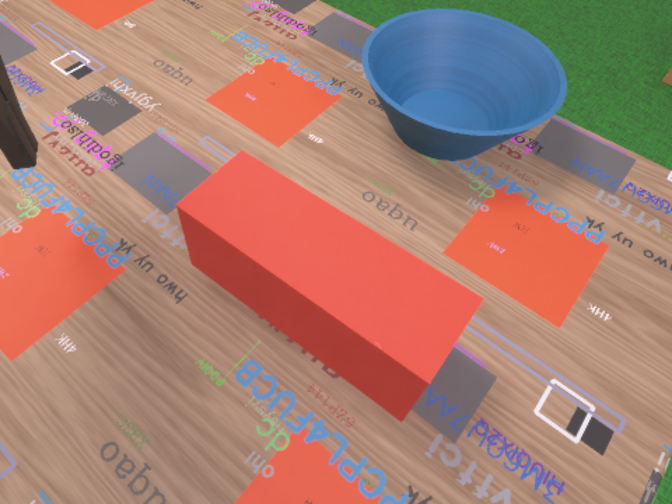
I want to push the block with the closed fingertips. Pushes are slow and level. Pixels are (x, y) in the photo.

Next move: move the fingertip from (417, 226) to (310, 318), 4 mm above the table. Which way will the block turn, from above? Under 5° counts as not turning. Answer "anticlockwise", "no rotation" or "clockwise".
clockwise
